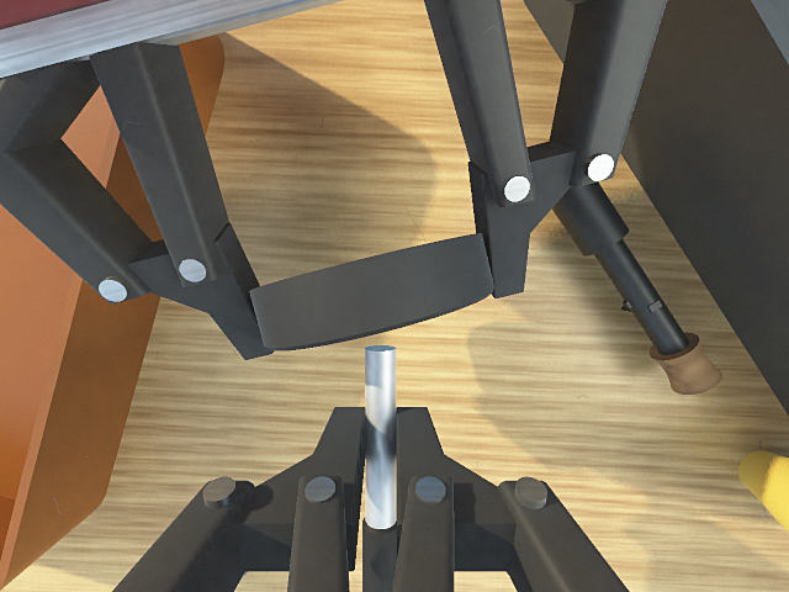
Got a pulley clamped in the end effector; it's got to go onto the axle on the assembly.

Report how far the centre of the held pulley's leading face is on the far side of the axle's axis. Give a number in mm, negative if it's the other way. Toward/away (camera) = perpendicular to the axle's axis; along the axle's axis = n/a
5.1
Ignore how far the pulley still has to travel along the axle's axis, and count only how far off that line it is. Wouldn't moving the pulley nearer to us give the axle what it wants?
Yes
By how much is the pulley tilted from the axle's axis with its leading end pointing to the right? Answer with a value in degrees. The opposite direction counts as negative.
14
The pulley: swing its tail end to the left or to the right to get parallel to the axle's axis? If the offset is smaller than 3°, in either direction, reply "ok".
Right
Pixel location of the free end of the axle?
[380, 348]
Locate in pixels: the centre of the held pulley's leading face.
[381, 316]
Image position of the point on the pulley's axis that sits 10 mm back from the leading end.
[369, 272]
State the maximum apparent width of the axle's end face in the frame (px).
31 px
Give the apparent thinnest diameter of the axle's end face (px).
6 px
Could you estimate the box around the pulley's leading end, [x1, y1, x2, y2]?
[265, 288, 494, 352]
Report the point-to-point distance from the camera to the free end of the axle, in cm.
8.2 cm
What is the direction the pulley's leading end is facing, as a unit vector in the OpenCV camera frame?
[0.24, 0.97, 0.06]
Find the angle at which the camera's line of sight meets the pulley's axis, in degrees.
84°
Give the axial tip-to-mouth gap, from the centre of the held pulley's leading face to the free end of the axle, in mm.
5.9 mm
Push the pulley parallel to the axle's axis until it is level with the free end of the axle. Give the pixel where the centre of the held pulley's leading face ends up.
[381, 343]
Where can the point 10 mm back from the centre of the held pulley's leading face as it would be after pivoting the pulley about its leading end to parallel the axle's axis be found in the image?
[380, 270]
